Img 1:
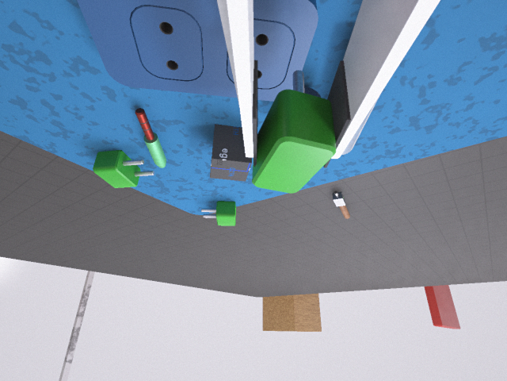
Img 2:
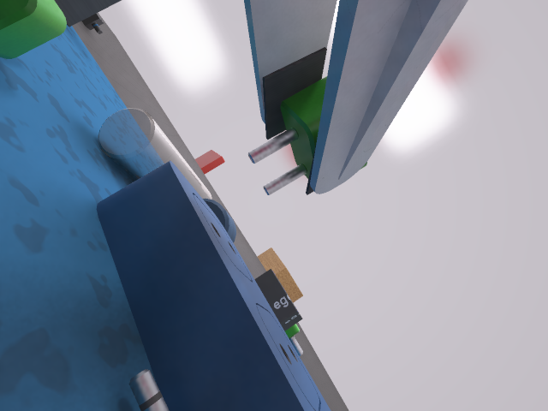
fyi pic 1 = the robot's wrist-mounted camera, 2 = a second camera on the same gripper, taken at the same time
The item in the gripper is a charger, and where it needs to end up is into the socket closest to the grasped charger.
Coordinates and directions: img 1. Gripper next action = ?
Roll the charger 10 degrees anticlockwise, as seen from its tail end. Shift the charger 13 mm to the left. Then guide it straight in.
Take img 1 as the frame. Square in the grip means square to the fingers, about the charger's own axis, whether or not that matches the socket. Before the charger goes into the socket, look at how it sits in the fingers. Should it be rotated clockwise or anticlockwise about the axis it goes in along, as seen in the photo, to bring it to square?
It should be rotated anticlockwise.
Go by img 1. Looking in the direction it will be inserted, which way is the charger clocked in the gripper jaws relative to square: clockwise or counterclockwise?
Clockwise
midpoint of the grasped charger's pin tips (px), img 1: [288, 90]
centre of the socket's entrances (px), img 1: [258, 58]
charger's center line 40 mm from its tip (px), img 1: [289, 170]
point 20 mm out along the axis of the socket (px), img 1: [258, 89]
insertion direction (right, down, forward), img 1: [0.01, -0.90, 0.44]
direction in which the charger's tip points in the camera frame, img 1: [0.05, -0.89, 0.46]
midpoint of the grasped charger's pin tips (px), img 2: [258, 176]
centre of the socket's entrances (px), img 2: [224, 239]
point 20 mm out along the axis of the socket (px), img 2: [273, 208]
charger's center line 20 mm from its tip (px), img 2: [305, 148]
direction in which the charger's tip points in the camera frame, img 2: [-0.86, 0.51, -0.08]
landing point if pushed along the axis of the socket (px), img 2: [205, 208]
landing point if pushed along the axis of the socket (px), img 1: [287, 55]
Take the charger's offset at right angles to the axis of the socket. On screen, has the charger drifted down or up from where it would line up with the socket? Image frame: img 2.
Up
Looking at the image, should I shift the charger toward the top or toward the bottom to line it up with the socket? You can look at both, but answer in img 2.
Shift it toward the bottom of the image.
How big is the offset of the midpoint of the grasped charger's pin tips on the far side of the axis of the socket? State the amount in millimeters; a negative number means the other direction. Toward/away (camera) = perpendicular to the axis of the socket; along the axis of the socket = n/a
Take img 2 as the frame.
3
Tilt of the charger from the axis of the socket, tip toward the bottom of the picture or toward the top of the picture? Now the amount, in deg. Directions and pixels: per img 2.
up, 1 degree
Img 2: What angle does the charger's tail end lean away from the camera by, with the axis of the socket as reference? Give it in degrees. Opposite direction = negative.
-2
